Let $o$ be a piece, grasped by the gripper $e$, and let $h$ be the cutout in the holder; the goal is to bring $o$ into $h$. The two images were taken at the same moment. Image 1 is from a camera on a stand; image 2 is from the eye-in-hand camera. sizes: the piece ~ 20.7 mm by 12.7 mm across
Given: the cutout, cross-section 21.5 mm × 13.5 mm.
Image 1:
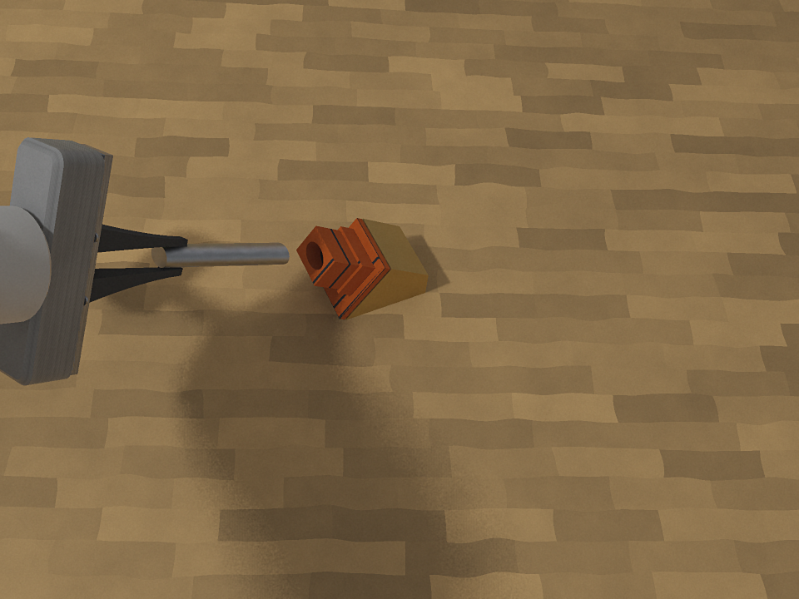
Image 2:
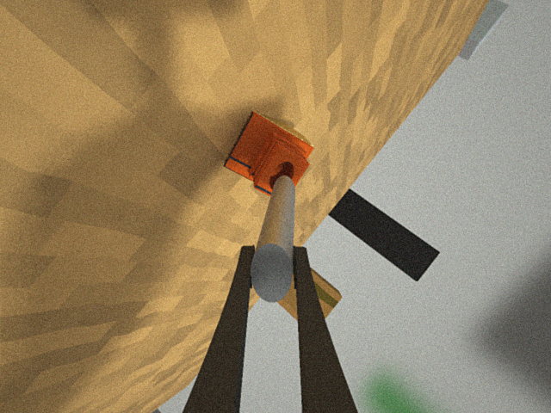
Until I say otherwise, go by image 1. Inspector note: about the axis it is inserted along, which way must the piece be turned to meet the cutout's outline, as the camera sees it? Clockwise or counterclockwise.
clockwise

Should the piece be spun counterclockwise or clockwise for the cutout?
Clockwise

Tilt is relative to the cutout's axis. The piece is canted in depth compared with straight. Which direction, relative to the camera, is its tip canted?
Toward the camera

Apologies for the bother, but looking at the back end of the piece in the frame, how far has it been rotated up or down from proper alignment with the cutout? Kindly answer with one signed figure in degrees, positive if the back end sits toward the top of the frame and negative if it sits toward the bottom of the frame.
-9°

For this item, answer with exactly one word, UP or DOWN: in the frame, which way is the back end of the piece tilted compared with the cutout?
DOWN

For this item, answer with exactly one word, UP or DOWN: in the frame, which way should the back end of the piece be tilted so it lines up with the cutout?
UP

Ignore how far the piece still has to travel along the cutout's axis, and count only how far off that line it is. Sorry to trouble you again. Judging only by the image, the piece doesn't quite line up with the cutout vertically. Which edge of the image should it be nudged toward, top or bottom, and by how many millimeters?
Top, 2 mm

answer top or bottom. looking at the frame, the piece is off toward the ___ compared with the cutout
bottom
